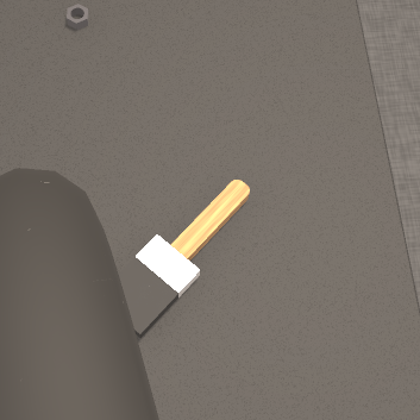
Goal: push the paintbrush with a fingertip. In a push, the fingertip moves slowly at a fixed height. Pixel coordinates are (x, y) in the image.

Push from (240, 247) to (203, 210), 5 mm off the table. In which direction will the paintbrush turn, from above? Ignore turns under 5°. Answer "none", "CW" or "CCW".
CCW
